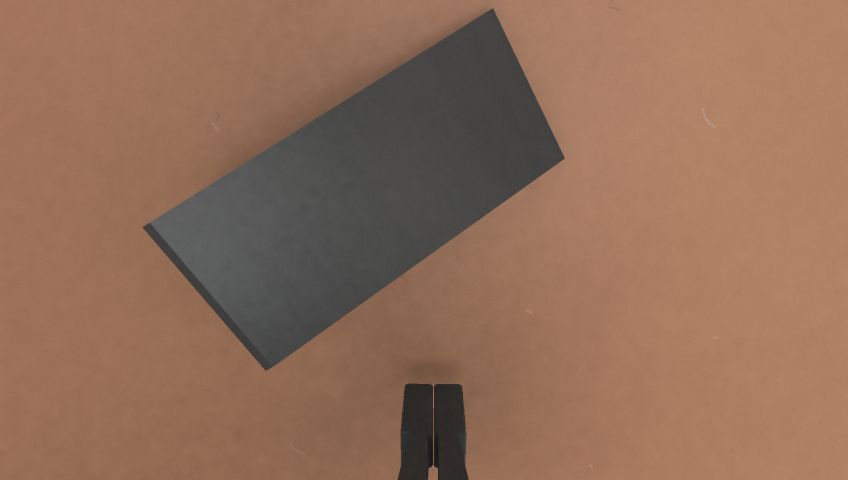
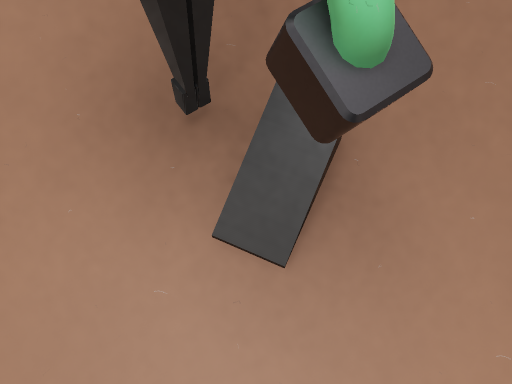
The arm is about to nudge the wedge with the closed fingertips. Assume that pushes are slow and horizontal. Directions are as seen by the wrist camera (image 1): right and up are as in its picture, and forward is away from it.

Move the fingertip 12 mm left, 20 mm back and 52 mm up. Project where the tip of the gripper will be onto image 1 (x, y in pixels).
(384, 216)

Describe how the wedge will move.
It slides, and turns counterclockwise by about 10° (seen from above).
